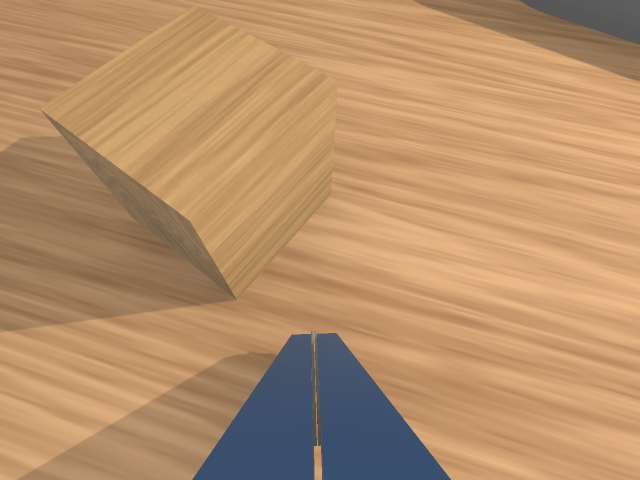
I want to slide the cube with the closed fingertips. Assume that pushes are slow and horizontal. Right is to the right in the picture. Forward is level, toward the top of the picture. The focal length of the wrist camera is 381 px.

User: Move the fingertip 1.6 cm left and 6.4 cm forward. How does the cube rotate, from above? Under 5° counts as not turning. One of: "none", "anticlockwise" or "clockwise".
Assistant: anticlockwise

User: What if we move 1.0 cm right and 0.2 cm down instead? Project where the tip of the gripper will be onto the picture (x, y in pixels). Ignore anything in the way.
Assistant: (351, 348)
